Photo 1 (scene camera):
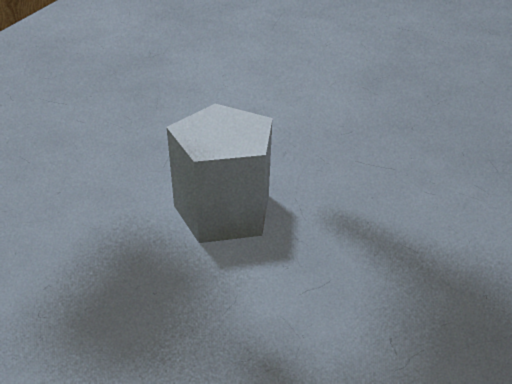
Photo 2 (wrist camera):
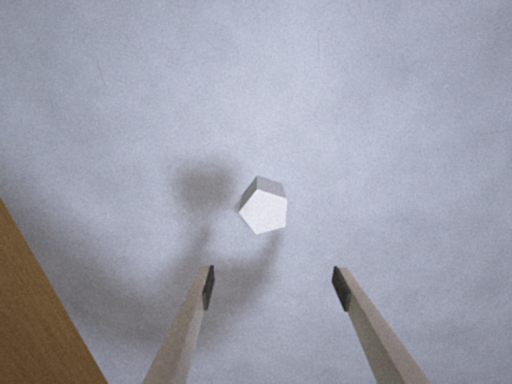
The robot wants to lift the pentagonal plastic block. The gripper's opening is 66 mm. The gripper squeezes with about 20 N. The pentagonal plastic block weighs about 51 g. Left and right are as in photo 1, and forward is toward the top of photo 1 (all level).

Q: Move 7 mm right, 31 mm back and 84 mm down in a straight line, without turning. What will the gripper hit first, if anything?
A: The pentagonal plastic block
